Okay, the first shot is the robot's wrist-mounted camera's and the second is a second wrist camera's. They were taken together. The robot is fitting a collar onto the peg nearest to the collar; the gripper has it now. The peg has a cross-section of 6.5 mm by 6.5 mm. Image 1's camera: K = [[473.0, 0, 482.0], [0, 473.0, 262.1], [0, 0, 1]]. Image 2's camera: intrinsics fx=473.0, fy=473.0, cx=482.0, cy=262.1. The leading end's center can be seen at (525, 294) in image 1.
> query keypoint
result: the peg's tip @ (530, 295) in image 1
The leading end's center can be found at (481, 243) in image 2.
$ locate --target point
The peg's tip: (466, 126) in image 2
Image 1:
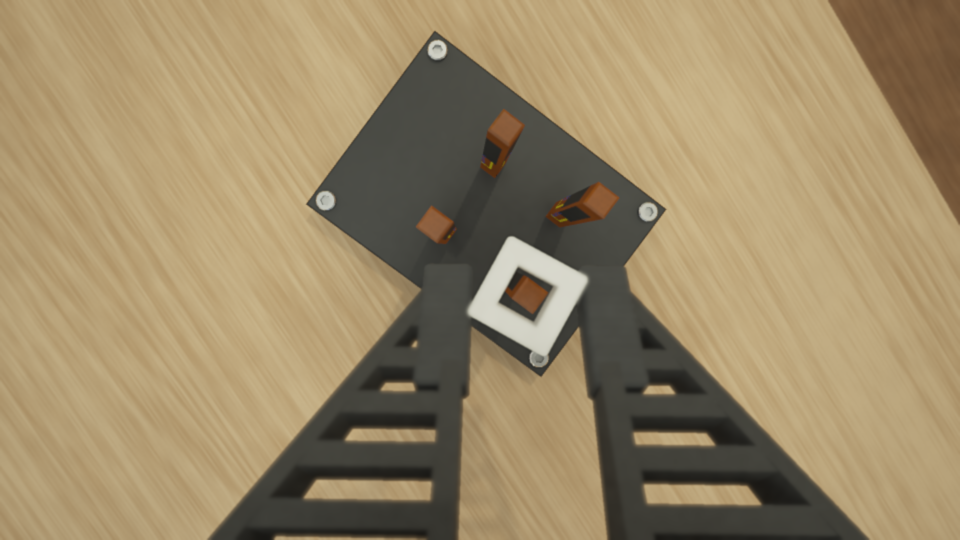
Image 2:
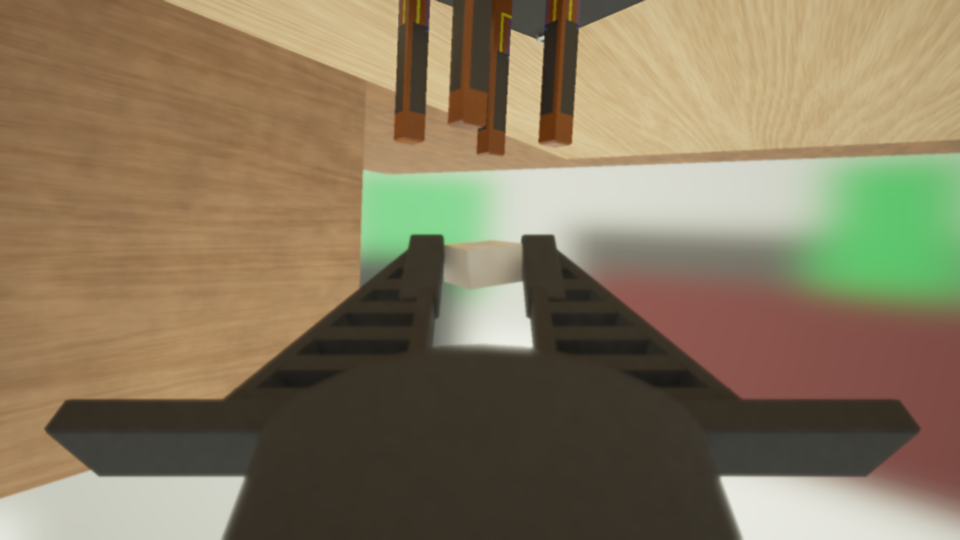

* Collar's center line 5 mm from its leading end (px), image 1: (526, 295)
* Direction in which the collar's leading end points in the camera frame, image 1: [0.06, 0.04, 1.00]
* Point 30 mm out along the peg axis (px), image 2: (460, 255)
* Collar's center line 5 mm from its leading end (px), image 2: (482, 264)
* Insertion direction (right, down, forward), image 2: [0.05, -1.00, -0.06]
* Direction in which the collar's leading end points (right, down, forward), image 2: [-0.05, -0.99, -0.14]
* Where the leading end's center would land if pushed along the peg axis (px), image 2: (486, 130)
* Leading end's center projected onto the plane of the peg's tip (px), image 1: (511, 282)
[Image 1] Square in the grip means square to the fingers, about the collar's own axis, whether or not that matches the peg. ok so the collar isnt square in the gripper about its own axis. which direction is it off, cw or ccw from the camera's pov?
cw
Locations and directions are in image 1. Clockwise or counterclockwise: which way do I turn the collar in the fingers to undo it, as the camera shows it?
counterclockwise
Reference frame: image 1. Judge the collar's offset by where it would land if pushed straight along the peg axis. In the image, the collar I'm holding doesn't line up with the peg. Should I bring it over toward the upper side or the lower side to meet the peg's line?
lower
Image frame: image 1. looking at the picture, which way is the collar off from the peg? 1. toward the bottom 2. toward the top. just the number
2
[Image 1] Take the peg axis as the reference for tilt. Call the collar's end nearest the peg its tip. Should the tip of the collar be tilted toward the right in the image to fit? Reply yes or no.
no
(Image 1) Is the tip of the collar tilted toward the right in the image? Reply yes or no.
yes
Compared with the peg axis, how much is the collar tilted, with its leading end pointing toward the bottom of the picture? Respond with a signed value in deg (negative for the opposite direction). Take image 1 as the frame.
+4.3
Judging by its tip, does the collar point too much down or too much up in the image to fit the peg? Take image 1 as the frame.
down
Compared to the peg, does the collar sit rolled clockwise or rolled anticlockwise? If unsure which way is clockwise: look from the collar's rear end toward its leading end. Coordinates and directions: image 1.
Anticlockwise
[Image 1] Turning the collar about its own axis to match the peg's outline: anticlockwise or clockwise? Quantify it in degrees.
7.9° clockwise
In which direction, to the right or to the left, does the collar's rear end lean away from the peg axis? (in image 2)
Right
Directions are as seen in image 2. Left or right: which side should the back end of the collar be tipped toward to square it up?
Left
